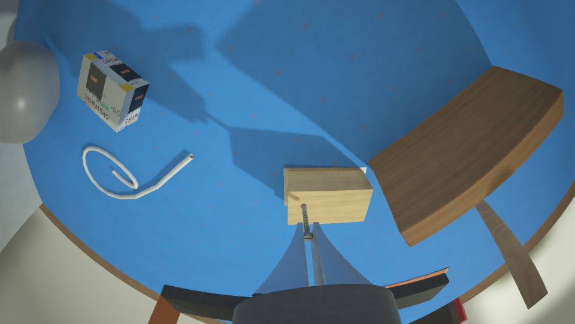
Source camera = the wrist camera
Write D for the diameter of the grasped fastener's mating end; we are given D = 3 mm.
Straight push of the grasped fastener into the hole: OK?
No. Swing the grasped fastener's back end 3 degrees to the near side, pivoting on its tip. Shift the grasped fastener 0.29 cm to the far side. Then guide it straight in.
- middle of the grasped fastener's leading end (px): (304, 206)
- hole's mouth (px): (303, 206)
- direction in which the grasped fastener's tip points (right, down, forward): [-0.02, -0.55, 0.83]
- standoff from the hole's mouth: 0.33 cm
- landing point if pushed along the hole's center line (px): (303, 202)
